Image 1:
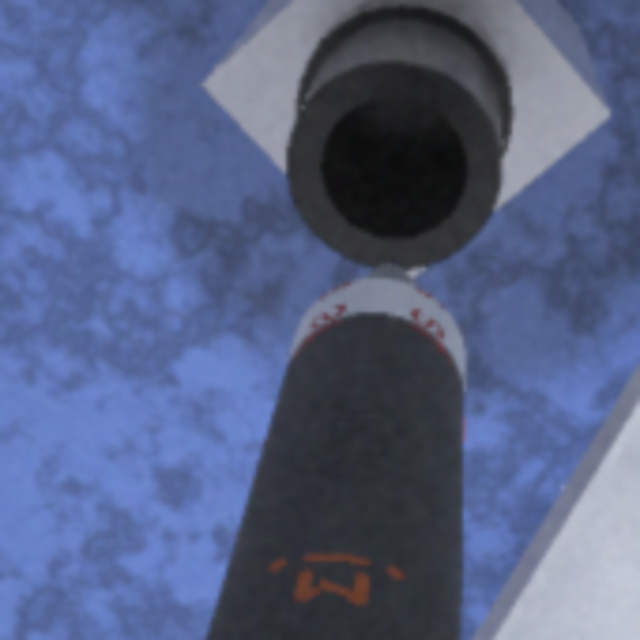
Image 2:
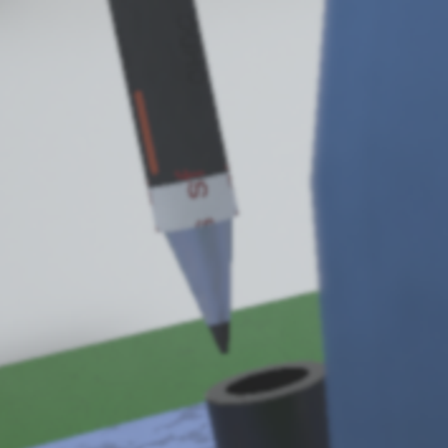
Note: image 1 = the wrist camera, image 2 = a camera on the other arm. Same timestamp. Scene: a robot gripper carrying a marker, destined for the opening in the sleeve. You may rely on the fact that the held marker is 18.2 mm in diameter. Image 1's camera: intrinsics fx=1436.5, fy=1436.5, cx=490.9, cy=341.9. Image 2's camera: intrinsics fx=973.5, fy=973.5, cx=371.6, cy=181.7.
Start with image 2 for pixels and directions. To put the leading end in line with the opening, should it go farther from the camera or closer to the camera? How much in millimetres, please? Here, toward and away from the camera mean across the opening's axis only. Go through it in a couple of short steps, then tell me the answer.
Image 2: leading end at (225, 353), opening at (267, 380)
Image 1: leading end at (393, 265), opening at (394, 169)
Let g be the gap along the axis, d the offset away from image 2's camera, and s the offset to the right in image 2
s ≈ -7.7 mm
In image 2 it looks 7.8 mm out along the axis: 0.97 g + 0.25 d = 7.8
In image 1 it looks 11.6 mm out along the axis: 0.27 g + 0.78 d - 0.57 s = 11.6
Solving: g = 6.2 mm, d = 7.1 mm
=> closer, 7.1 mm
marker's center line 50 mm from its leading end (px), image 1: (365, 446)
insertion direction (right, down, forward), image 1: [-0.01, -0.38, 0.92]
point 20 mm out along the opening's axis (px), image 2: (249, 290)
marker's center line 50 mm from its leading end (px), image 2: (178, 130)
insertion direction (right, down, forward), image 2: [0.19, 0.98, 0.07]
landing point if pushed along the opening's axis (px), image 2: (230, 380)
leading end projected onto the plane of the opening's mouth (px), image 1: (395, 248)
